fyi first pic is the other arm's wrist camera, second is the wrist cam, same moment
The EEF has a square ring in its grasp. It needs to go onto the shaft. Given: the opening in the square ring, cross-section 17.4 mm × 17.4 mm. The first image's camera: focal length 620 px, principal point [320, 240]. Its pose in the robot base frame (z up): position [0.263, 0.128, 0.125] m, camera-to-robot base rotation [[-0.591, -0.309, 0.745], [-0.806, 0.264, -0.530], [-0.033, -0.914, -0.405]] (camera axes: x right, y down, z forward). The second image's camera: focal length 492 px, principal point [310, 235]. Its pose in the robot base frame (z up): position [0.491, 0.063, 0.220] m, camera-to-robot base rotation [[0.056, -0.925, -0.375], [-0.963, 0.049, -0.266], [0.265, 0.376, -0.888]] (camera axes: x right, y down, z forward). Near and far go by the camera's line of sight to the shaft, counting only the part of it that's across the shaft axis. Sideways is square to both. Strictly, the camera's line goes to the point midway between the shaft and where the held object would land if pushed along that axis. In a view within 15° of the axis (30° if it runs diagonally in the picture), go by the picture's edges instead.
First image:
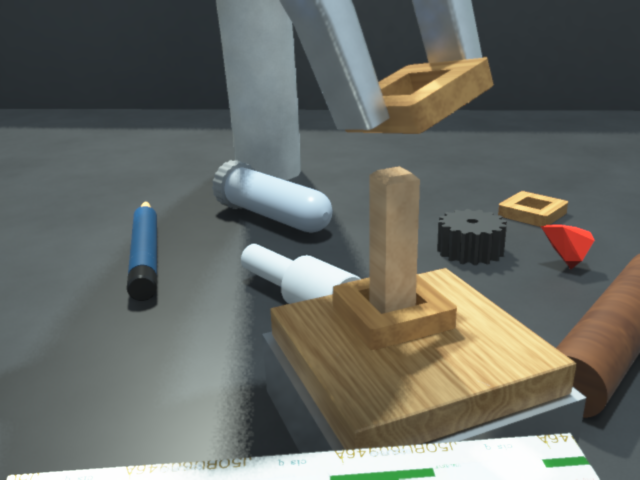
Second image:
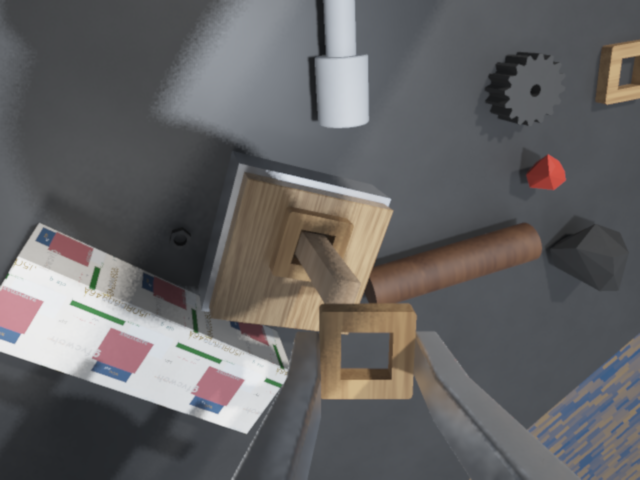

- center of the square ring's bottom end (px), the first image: [417, 109]
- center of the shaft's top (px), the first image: [394, 171]
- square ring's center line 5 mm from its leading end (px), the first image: [412, 93]
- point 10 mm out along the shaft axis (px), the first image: [394, 140]
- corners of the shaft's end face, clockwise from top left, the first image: [377, 170], [399, 166], [412, 173], [389, 177]
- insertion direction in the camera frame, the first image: [0.03, 0.91, 0.40]
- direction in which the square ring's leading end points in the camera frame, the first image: [0.34, 0.84, 0.41]
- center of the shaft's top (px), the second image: [344, 296]
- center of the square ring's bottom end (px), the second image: [364, 345]
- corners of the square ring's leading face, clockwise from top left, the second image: [319, 303], [411, 303], [407, 386], [318, 386]
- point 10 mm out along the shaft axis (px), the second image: [353, 310]
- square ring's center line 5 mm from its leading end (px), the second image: [365, 352]
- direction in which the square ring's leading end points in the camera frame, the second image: [0.00, -0.23, 0.97]
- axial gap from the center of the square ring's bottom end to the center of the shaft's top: 20.6 mm
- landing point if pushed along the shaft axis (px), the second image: [345, 315]
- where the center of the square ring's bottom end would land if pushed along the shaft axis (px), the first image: [415, 177]
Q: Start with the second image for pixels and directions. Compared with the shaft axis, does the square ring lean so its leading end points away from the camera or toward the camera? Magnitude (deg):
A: away, 16°
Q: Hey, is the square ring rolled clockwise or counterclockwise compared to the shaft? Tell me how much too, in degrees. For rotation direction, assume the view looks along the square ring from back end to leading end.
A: counterclockwise, 16°
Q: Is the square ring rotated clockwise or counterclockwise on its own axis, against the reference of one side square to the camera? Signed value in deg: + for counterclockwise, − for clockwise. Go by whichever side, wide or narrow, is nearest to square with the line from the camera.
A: -14
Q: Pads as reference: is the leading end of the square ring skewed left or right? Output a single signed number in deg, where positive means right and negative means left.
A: 0
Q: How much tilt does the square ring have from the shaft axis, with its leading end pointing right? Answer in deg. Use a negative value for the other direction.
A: 8
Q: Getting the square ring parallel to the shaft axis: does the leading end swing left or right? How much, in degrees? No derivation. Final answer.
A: left, 8°
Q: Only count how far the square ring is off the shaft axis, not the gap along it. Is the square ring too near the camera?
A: No
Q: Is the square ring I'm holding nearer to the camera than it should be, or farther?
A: It's farther than it should be.
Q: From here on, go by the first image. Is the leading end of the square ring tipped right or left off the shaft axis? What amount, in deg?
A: right, 17°
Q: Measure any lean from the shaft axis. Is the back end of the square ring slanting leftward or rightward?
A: It slants leftward.
